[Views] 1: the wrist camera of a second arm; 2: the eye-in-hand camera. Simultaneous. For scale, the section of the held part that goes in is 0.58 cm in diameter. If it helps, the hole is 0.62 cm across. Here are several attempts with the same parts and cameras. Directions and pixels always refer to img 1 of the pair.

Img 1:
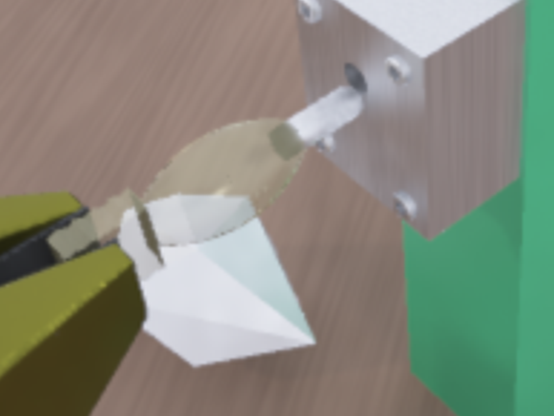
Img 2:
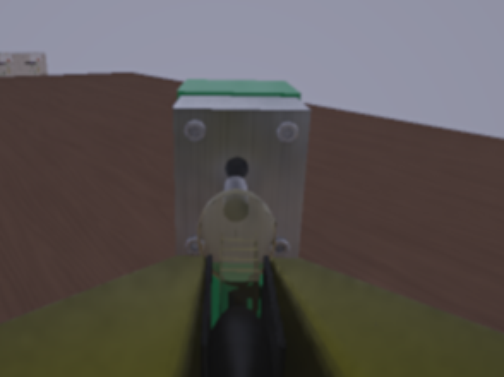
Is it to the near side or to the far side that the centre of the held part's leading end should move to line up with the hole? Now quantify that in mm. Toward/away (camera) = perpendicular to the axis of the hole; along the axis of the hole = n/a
3 mm to the near side
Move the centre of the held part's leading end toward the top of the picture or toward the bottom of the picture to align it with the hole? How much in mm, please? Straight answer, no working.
3 mm up
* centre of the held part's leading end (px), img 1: (355, 97)
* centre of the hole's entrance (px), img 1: (355, 78)
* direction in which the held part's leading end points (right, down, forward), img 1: [0.77, -0.45, 0.46]

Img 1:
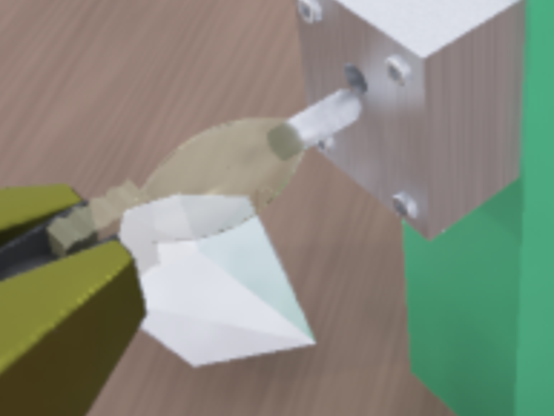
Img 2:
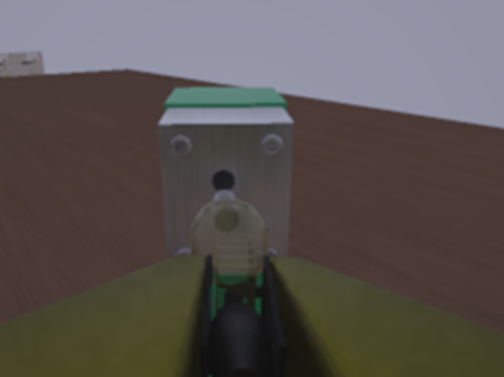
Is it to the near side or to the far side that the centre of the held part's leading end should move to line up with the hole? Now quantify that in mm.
3 mm to the near side
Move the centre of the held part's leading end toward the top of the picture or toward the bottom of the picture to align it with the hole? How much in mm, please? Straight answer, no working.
3 mm up
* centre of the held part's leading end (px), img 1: (353, 102)
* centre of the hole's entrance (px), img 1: (355, 78)
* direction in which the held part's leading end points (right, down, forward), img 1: [0.75, -0.40, 0.53]

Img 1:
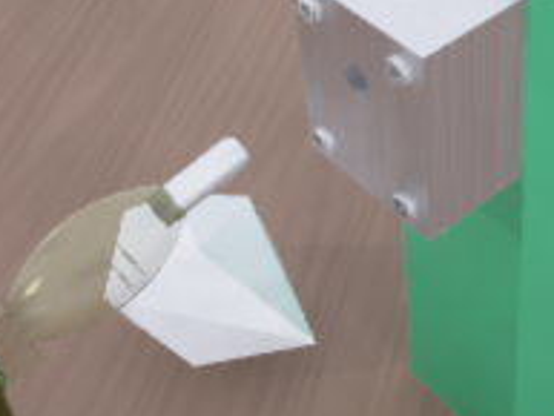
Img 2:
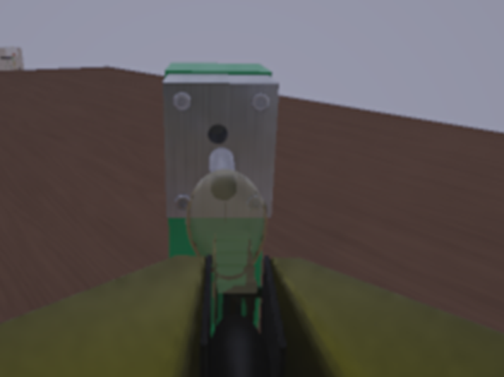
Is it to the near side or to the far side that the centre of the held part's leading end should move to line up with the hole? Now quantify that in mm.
0 mm
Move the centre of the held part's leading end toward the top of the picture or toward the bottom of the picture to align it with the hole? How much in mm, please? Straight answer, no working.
0 mm
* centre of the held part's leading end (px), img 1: (240, 148)
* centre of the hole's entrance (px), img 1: (355, 78)
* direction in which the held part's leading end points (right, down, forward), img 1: [0.74, -0.57, 0.36]

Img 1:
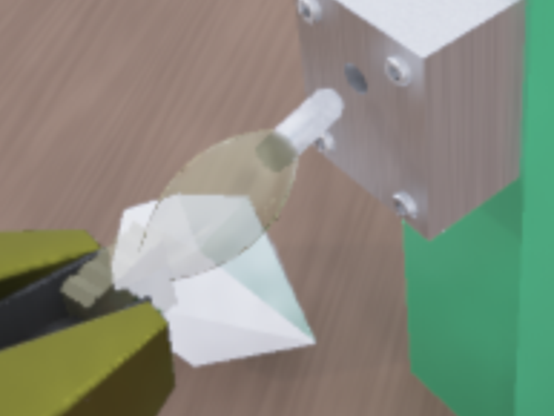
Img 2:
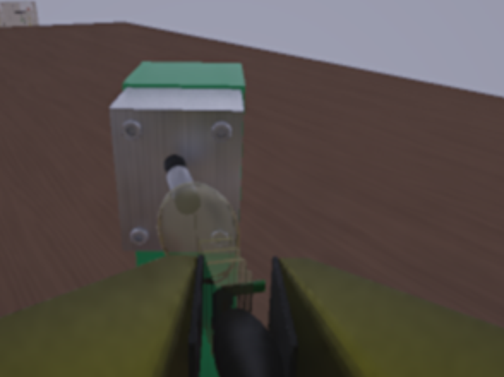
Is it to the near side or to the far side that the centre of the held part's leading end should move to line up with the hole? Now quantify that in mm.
1 mm to the far side
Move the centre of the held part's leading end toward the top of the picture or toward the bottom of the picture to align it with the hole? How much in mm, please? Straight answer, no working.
1 mm up
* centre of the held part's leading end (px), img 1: (332, 99)
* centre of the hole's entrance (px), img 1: (355, 78)
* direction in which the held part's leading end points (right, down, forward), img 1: [0.59, -0.52, 0.62]

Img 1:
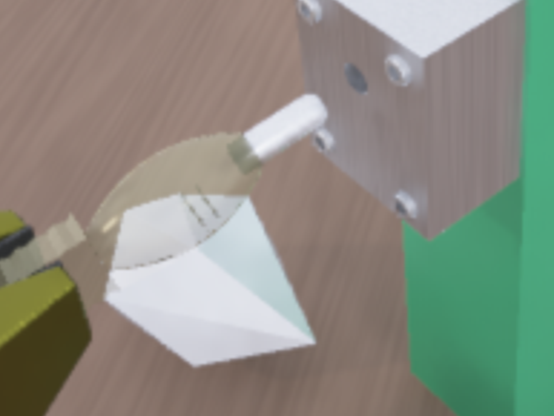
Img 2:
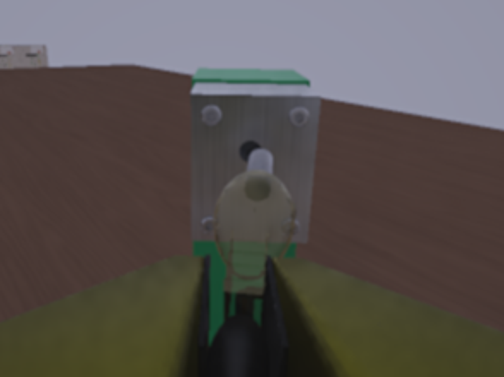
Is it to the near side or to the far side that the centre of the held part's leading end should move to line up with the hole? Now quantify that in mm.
2 mm to the far side
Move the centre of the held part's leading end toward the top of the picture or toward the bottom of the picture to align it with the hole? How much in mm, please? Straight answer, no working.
1 mm up
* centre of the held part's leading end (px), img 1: (320, 105)
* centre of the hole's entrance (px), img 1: (355, 78)
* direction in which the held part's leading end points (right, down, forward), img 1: [0.81, -0.52, 0.29]
